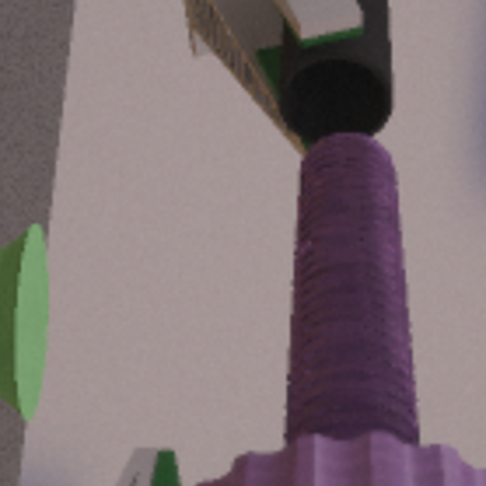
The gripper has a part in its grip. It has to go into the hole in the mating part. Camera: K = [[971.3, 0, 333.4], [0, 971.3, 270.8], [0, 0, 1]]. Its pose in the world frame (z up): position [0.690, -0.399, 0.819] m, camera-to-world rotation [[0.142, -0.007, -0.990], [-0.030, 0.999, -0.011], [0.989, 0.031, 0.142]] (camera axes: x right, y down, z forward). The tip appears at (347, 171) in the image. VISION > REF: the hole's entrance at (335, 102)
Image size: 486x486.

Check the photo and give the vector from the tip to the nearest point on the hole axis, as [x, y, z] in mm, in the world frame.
[7.5, -7.3, -3.8]
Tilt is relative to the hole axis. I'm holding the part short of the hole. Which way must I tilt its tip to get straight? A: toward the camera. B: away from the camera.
A
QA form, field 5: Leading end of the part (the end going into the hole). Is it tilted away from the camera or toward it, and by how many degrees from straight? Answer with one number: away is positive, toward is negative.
8°
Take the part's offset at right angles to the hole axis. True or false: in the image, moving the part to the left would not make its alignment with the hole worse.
True
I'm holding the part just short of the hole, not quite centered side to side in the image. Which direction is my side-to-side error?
Rightward.
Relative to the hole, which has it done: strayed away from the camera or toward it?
away
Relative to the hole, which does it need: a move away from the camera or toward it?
toward
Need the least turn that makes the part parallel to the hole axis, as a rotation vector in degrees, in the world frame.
[1, 0, 8]
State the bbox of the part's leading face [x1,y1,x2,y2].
[303, 133, 391, 208]
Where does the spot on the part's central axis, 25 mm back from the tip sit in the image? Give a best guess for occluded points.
(348, 245)
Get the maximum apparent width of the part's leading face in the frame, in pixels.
89 px
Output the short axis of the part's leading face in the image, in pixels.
75 px
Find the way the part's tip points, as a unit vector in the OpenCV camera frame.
[0.00, -0.62, 0.78]
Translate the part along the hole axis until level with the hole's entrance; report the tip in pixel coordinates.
(347, 145)
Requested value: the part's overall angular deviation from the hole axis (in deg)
8°
